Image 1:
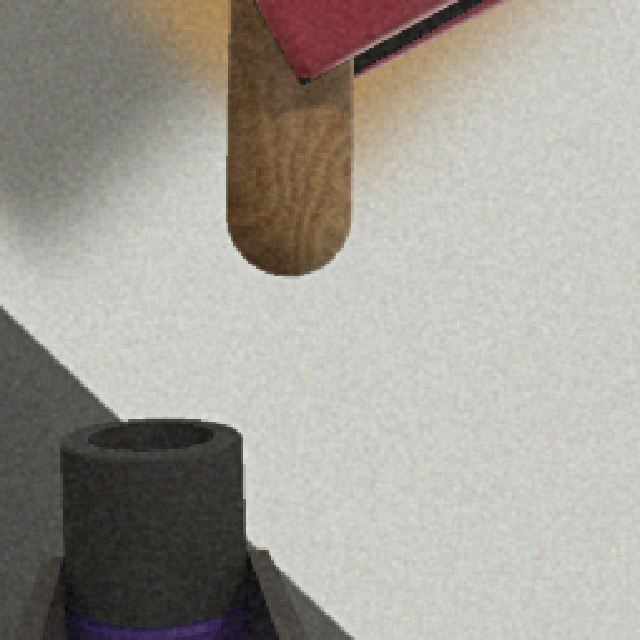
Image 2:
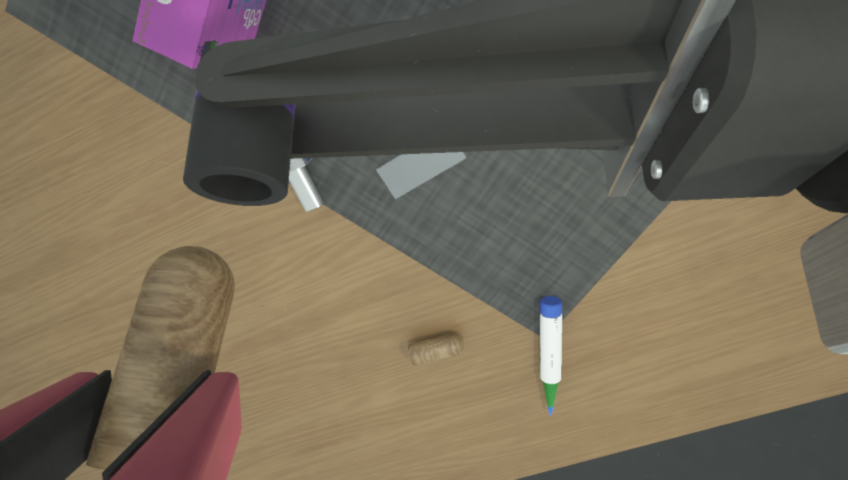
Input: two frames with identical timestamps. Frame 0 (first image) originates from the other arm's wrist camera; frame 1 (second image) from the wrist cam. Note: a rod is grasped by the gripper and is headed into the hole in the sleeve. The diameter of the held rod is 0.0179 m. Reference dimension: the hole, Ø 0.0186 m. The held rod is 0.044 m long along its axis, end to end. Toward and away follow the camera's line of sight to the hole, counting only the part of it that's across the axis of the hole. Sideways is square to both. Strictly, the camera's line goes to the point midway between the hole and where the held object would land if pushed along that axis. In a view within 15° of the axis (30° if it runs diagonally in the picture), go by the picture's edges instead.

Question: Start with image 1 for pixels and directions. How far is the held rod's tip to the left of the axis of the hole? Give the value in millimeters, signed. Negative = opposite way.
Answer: -20.3
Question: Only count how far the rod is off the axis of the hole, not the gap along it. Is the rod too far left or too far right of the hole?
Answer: right
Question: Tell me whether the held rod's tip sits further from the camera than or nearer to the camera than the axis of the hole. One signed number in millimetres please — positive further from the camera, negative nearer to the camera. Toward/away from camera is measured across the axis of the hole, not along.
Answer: -3.6
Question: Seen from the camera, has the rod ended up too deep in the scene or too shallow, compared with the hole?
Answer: Too shallow
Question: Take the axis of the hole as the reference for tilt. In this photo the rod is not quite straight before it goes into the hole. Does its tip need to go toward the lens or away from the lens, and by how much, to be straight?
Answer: Away from the lens, 6°
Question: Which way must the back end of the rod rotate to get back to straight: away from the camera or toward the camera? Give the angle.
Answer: Toward the camera, 6°
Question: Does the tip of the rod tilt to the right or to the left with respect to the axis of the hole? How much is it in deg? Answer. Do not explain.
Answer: left, 3 deg
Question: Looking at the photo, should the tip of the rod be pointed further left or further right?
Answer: It should be pointed further right.
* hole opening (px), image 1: (151, 436)
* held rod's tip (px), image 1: (287, 276)
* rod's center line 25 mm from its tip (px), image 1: (290, 101)
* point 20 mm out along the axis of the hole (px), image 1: (146, 298)
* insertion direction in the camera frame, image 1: [0.04, 1.00, 0.00]
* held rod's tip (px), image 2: (200, 249)
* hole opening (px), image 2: (236, 188)
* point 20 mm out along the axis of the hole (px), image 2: (228, 260)
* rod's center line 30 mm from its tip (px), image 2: (161, 391)
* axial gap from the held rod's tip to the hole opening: 22.8 mm
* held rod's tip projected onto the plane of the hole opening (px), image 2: (213, 154)
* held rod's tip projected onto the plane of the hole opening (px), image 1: (293, 438)
